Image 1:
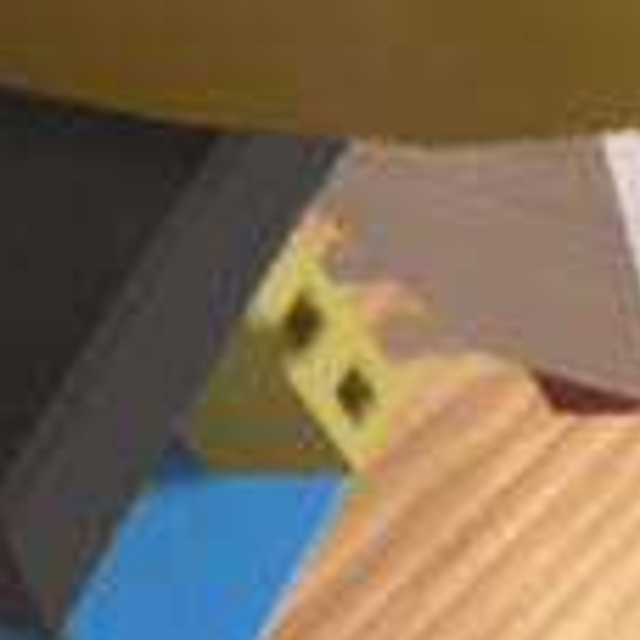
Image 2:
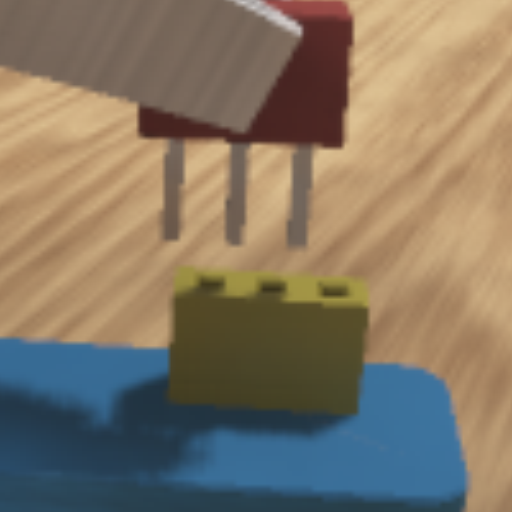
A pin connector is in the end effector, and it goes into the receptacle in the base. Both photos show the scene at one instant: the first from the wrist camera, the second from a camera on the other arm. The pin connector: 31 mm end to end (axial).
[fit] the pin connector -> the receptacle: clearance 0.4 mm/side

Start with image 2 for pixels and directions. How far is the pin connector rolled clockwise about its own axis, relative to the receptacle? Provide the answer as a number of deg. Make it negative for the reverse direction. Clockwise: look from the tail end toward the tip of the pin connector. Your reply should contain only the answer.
-1.9
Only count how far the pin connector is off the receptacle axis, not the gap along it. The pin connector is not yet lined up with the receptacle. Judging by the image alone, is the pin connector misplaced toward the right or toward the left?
Toward the left
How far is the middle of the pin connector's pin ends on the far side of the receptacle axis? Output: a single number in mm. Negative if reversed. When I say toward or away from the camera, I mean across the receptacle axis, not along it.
+0.1
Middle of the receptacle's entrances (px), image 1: x=305, y=321
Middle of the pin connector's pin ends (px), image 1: x=332, y=262
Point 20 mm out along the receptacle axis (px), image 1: x=525, y=303
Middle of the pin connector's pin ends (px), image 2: x=233, y=241
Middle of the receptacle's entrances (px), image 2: x=271, y=285
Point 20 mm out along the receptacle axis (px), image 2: x=282, y=137
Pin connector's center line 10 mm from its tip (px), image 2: x=238, y=166
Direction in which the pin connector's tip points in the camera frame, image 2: [-0.02, 0.92, 0.38]
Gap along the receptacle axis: 5.7 mm
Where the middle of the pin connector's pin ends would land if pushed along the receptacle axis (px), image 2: x=230, y=282
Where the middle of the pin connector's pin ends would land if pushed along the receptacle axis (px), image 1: x=272, y=269
